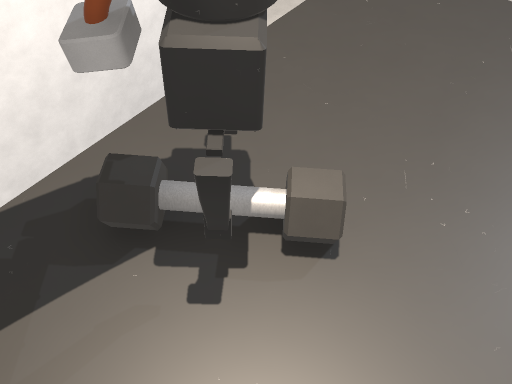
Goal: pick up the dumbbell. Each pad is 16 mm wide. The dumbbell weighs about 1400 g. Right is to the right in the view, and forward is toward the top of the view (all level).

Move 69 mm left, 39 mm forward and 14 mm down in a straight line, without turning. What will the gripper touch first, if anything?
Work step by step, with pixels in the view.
Path of the gripper's tip: [222, 178] to [143, 153]
Height above the table: 49 mm to 35 mm
After 55 mm, a finger hits the dumbbell at [149, 207].
Answer: The dumbbell
